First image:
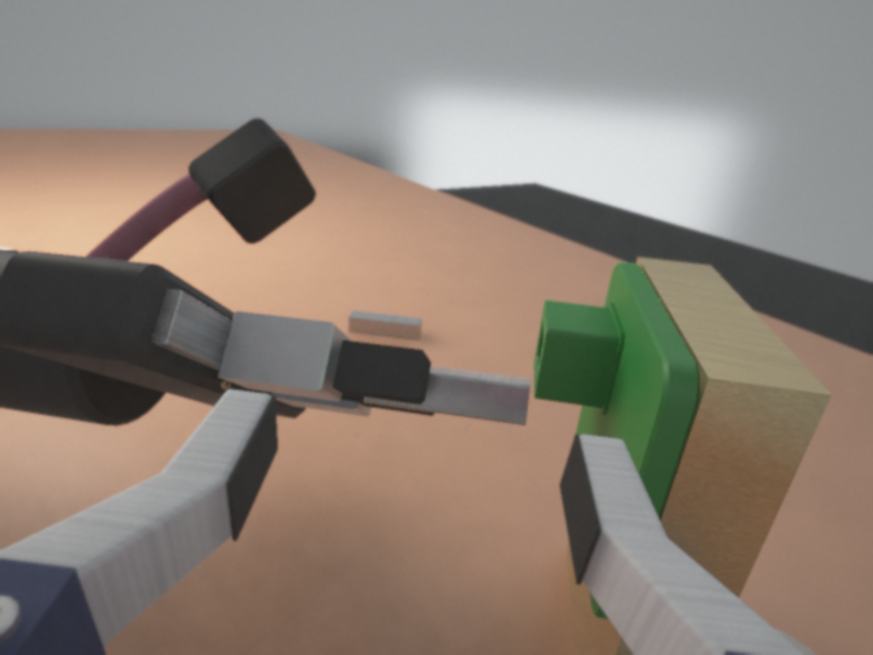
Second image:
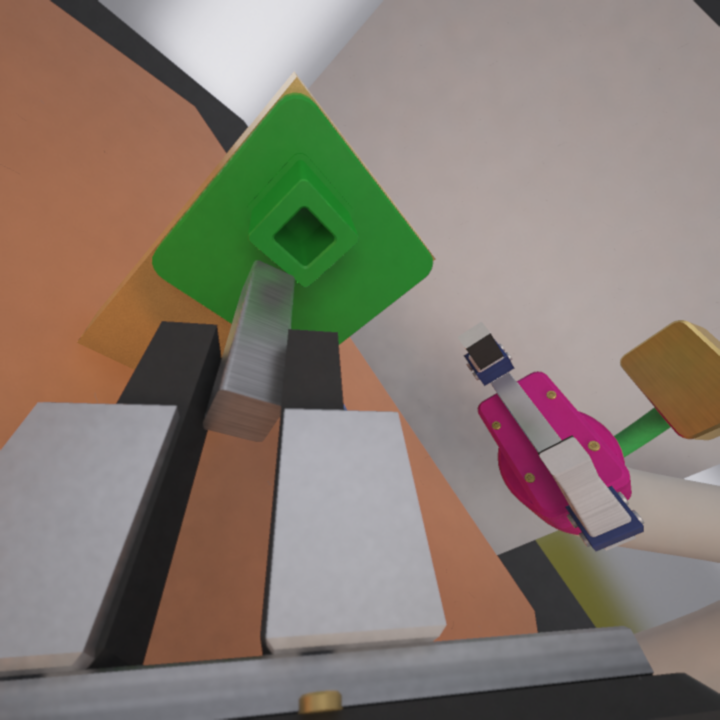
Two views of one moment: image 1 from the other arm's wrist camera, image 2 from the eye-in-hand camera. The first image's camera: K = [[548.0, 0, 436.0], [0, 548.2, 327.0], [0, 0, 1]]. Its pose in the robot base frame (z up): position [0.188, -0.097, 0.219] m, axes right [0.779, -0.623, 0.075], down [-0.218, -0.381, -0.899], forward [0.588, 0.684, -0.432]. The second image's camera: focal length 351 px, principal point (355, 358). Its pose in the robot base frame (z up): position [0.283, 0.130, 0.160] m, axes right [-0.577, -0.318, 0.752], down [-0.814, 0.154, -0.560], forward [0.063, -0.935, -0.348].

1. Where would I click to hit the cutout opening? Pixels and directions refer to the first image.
(539, 347)

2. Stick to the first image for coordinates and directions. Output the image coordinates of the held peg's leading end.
(528, 401)

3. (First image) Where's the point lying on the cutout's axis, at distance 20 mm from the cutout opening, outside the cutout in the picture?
(485, 340)

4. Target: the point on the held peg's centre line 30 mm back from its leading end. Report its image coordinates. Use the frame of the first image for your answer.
(451, 391)

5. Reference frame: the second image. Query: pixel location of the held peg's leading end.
(268, 285)

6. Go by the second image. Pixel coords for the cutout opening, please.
(304, 239)

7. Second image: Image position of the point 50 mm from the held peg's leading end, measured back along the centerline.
(249, 379)

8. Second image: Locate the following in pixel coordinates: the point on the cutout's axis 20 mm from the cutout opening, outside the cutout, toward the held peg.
(308, 266)

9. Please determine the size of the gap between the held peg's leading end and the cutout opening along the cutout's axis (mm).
1 mm

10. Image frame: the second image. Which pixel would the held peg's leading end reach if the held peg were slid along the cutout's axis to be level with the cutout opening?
(268, 284)

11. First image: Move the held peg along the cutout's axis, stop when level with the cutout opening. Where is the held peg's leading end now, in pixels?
(530, 401)

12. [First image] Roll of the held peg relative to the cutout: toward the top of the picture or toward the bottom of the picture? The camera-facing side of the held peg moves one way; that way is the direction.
up

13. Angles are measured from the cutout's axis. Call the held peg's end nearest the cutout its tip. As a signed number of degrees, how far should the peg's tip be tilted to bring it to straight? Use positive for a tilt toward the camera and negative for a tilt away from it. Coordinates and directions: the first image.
-4°

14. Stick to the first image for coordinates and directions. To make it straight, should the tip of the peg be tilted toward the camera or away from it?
The tip should be tilted 4° away from the camera.

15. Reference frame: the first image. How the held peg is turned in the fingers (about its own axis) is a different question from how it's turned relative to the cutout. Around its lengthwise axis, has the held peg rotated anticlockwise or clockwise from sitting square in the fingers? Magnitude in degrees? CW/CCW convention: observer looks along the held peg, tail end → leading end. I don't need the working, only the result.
clockwise, 22°

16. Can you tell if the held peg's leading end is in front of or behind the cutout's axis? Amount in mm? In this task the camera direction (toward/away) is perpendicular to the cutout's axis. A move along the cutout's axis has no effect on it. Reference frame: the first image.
behind, 9 mm

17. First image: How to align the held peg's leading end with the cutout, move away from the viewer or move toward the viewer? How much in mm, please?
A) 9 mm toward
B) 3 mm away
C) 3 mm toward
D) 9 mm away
A

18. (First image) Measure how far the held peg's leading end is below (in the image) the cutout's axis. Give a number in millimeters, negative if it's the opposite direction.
+21
